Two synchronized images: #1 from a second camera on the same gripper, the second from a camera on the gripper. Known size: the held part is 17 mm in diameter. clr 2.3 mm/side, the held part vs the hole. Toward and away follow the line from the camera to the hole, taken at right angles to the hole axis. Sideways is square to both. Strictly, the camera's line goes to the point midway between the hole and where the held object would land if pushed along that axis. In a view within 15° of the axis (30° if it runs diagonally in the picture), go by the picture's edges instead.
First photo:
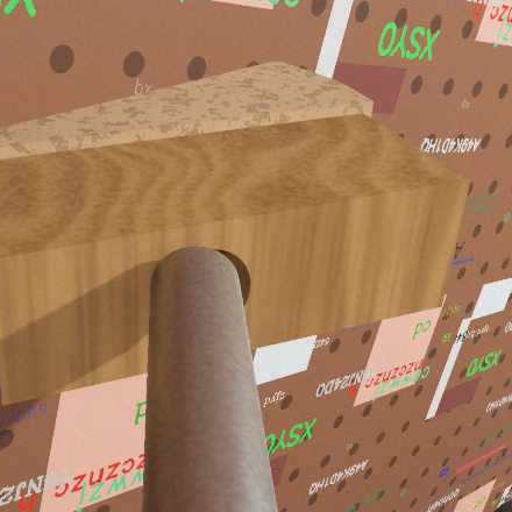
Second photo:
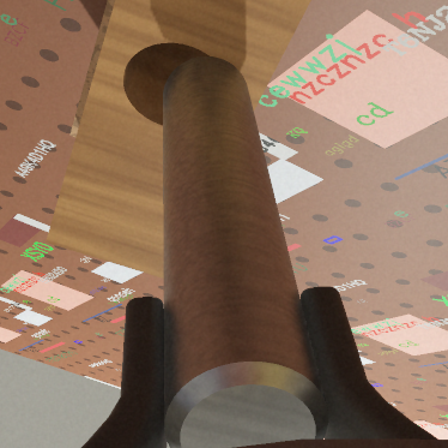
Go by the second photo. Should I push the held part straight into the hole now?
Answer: No. Swing the held part's rear end 6° left and 20° farther from the camera, pivoting on its tip. Move the held part 6 mm left and 2 mm farther from the camera. Then slide it straight in.
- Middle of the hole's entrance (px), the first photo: (201, 296)
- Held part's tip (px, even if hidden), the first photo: (194, 281)
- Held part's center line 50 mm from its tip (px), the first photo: (206, 465)
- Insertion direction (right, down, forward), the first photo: [-0.35, -0.46, 0.81]
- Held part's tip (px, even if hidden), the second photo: (205, 95)
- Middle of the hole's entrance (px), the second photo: (175, 87)
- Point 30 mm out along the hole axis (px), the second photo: (151, 195)
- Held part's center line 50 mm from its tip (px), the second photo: (221, 221)
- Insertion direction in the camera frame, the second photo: [0.13, -0.78, 0.62]
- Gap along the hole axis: 3 mm
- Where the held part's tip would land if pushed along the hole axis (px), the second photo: (207, 87)
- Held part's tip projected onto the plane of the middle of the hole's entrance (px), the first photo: (189, 274)

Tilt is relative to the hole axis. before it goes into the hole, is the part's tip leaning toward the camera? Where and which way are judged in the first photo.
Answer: no

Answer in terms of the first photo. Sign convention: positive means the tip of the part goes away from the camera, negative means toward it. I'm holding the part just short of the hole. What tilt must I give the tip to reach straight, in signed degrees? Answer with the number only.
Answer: -14
